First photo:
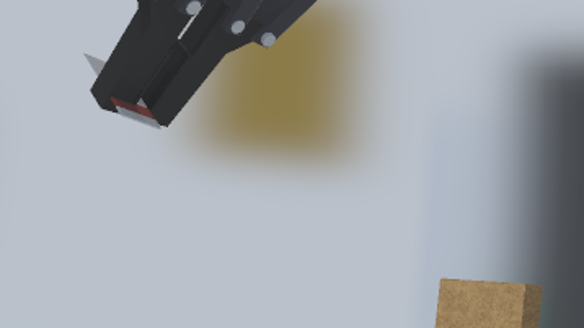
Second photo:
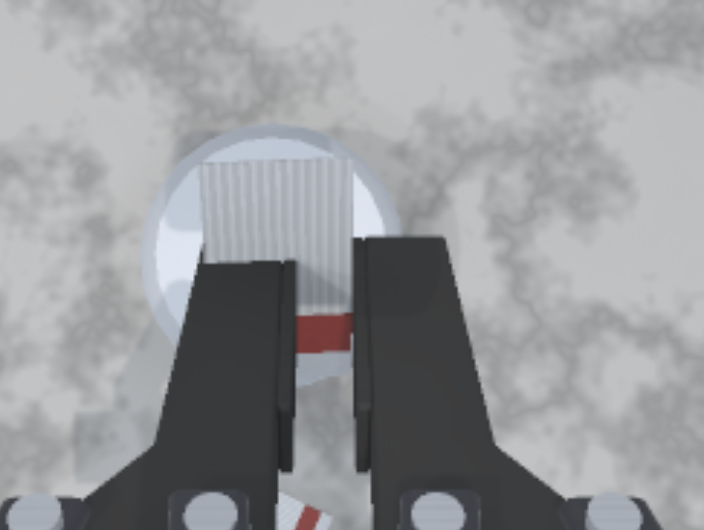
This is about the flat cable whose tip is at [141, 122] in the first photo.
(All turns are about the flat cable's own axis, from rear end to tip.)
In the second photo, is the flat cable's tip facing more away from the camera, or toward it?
away

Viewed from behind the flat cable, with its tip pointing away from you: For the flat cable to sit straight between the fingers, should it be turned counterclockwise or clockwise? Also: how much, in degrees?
clockwise, 4.0°

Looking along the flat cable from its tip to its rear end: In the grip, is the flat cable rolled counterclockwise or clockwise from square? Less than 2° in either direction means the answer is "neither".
clockwise
